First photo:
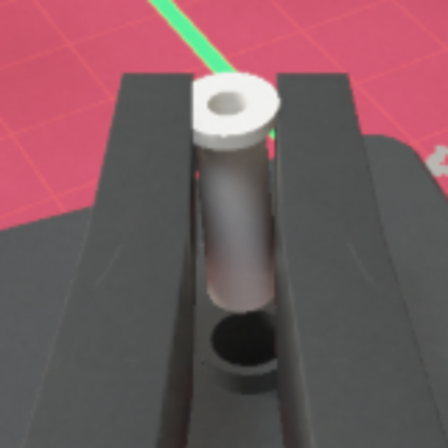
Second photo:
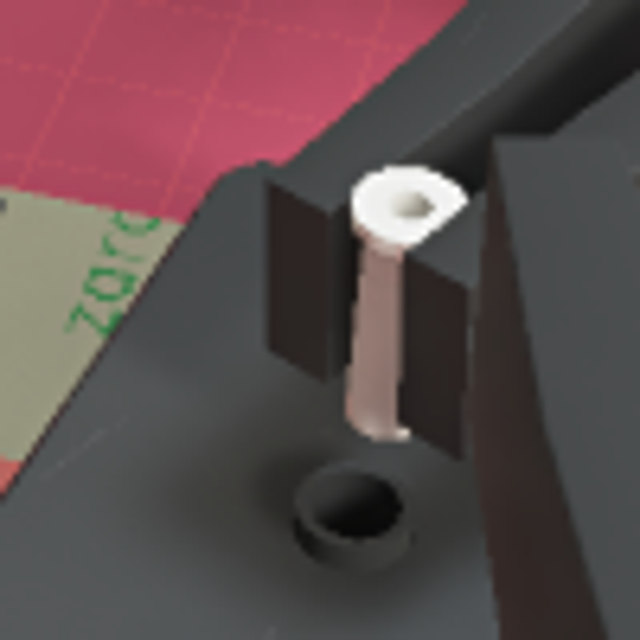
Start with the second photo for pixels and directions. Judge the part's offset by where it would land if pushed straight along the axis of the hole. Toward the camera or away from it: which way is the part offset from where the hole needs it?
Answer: Away
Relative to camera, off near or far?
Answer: Far
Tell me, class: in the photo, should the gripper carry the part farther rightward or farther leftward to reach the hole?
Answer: It should carry it farther leftward.
